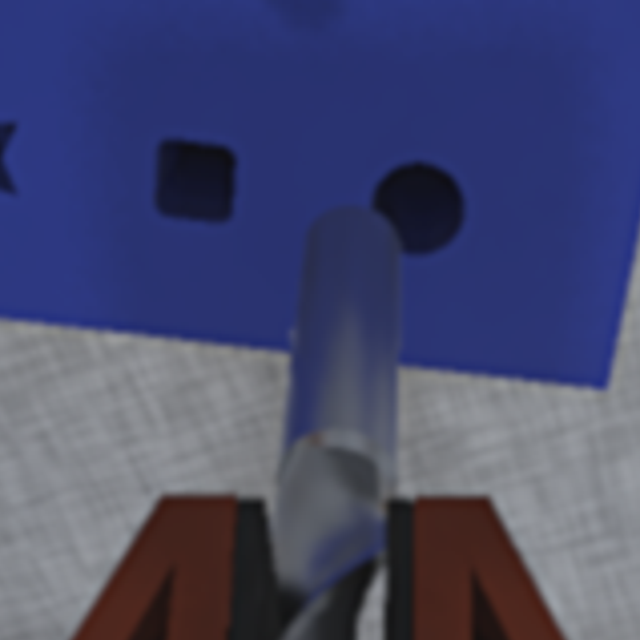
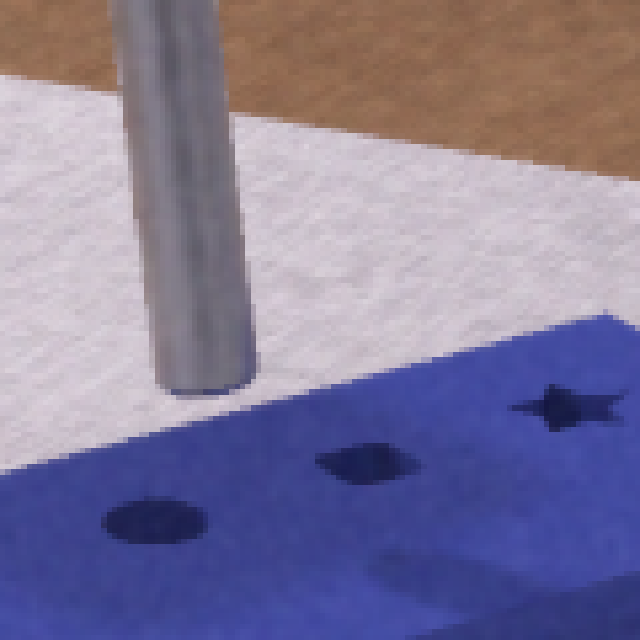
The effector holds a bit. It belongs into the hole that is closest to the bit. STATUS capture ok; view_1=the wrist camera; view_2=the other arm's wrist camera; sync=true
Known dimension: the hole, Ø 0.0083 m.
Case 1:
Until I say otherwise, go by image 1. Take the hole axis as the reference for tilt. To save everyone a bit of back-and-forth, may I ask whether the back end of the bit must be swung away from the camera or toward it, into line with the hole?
Toward

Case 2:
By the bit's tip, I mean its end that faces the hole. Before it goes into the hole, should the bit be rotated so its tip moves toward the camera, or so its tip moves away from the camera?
It should be rotated so its tip moves away from the camera.

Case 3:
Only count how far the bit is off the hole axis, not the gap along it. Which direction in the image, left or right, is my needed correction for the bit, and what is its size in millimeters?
Right, 5.4 mm

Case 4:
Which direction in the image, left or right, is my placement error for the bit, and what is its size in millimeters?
Left, 5.4 mm

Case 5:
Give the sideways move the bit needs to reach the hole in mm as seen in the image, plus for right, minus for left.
+5.4 mm
